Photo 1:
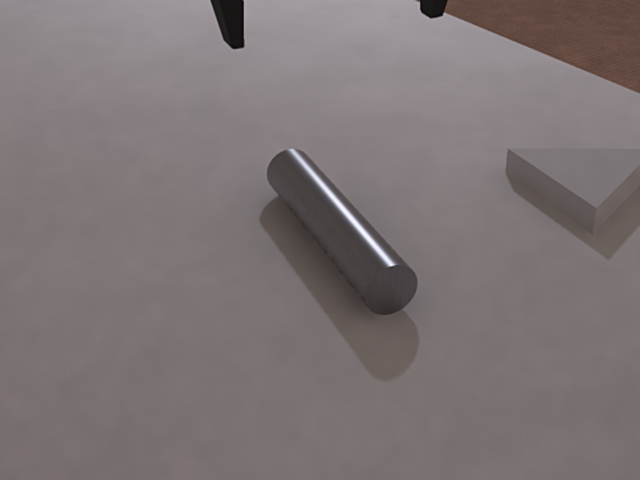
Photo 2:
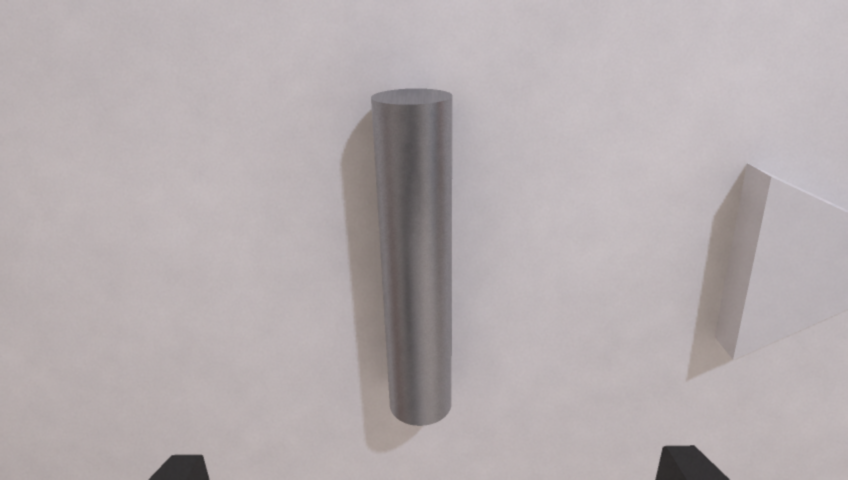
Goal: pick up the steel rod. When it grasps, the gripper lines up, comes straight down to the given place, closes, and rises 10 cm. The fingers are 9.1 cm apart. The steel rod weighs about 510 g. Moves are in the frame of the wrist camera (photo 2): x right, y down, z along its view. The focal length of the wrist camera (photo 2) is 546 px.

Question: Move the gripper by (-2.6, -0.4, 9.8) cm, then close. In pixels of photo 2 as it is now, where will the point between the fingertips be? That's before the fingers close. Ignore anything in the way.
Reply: (359, 349)

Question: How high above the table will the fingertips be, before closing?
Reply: 1.9 cm

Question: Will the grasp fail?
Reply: Yes

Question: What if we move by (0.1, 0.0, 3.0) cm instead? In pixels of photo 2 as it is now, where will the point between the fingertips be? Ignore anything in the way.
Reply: (433, 419)

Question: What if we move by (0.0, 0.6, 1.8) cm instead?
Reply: (431, 461)
